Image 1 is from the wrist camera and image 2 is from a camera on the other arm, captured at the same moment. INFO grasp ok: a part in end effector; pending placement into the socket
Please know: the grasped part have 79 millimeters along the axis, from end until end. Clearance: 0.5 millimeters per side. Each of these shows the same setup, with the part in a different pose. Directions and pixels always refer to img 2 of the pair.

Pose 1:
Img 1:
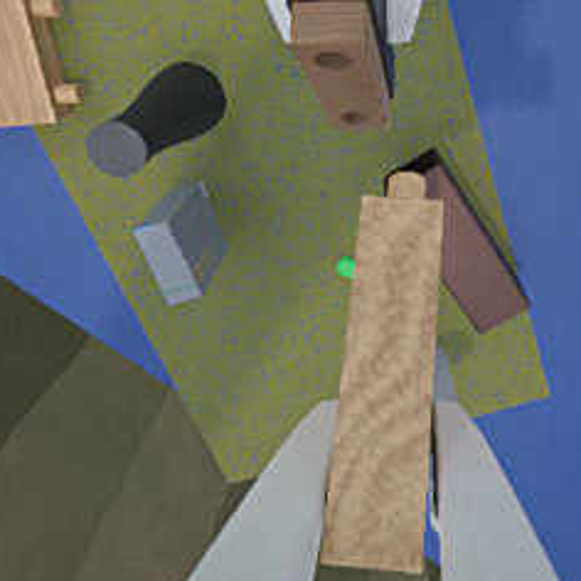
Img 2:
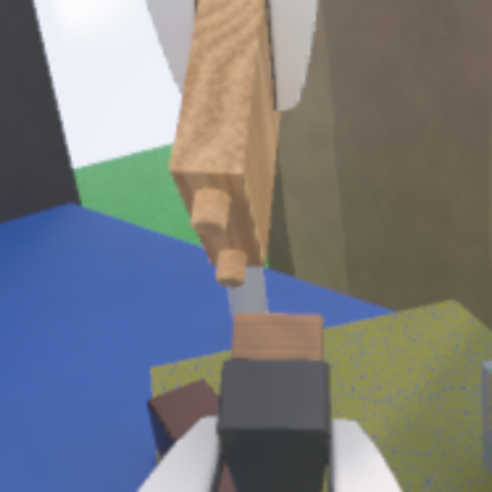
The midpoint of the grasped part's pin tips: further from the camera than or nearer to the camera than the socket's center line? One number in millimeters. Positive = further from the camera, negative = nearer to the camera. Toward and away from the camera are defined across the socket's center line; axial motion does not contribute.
5.3
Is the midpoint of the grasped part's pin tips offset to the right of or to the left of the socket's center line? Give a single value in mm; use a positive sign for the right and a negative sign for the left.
-17.6
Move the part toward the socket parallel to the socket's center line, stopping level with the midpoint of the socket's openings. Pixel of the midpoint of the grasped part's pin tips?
(207, 370)

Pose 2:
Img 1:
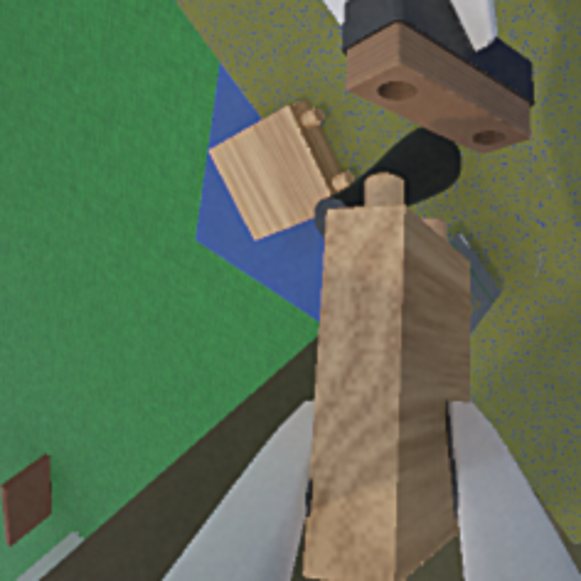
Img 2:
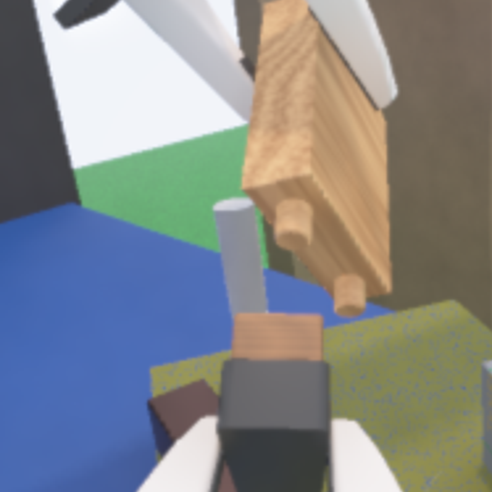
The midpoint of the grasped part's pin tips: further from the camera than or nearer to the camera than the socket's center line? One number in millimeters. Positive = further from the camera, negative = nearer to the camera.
-3.2
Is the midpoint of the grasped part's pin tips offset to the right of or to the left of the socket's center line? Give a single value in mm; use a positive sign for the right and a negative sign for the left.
9.7
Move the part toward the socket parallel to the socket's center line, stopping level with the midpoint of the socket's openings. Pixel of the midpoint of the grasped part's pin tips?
(322, 361)

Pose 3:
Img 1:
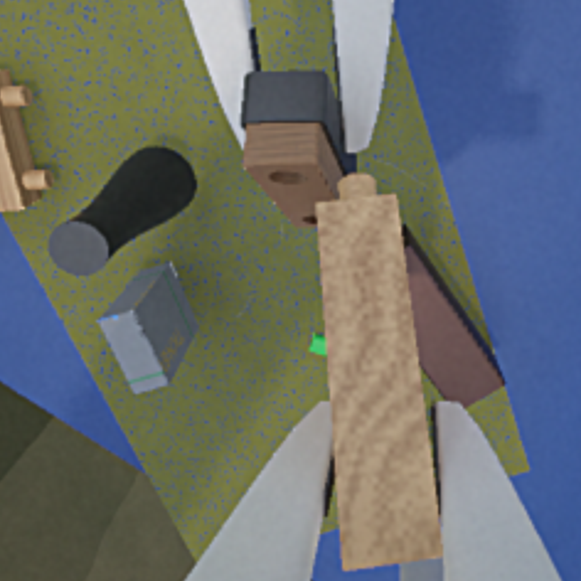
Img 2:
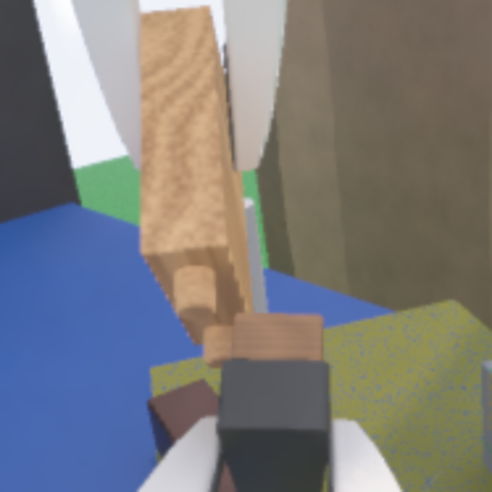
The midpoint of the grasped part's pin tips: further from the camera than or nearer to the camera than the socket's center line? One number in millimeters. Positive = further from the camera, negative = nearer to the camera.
-2.1
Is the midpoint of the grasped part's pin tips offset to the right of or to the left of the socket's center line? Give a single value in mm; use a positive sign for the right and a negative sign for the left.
-17.3
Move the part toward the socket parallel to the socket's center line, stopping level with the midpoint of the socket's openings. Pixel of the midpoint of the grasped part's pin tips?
(208, 358)

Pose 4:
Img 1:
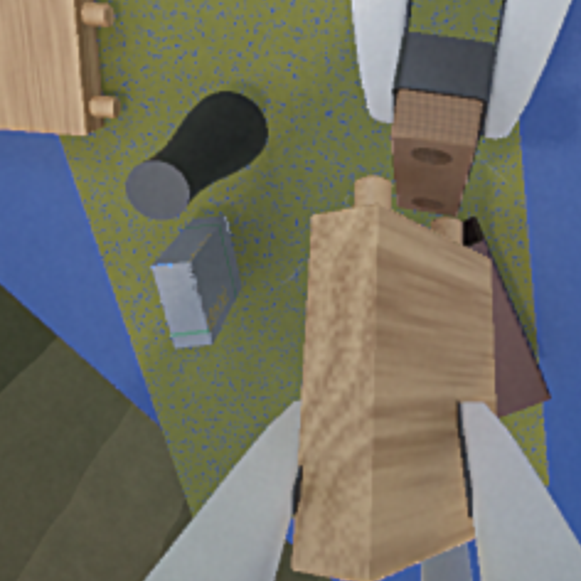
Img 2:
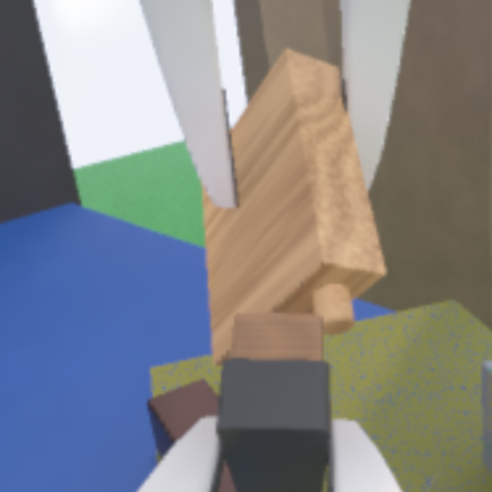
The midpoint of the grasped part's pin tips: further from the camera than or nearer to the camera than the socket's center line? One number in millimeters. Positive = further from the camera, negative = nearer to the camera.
5.6
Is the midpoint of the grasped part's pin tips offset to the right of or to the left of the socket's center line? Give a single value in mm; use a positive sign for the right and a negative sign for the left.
3.6
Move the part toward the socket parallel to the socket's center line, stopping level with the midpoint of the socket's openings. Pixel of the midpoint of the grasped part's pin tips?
(296, 375)

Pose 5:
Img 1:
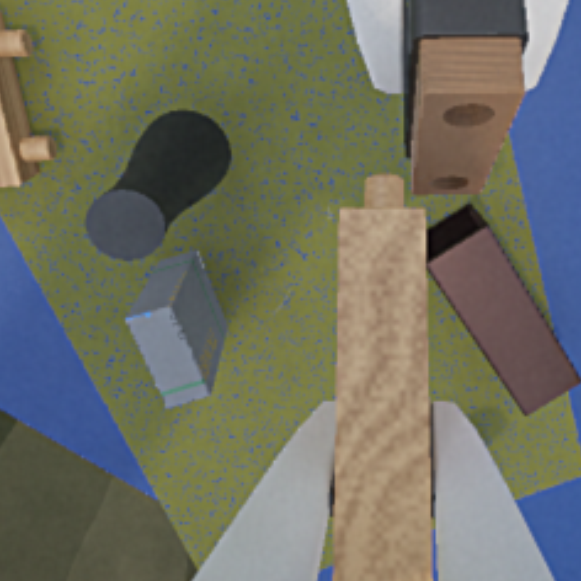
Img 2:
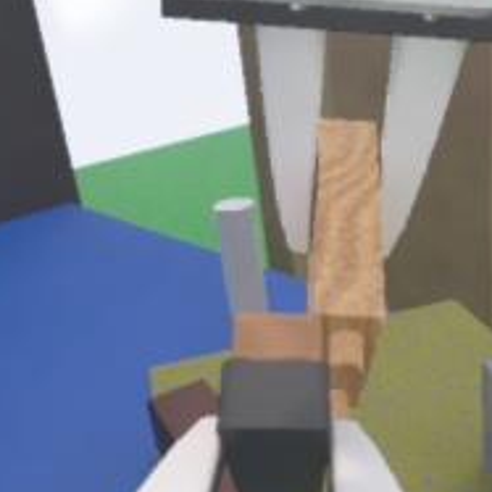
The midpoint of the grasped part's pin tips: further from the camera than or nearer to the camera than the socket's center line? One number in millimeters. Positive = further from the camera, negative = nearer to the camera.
26.6
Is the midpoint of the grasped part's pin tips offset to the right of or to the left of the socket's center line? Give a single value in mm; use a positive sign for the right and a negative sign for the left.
14.9
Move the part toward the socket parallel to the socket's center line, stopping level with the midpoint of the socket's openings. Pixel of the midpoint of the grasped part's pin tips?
(339, 405)
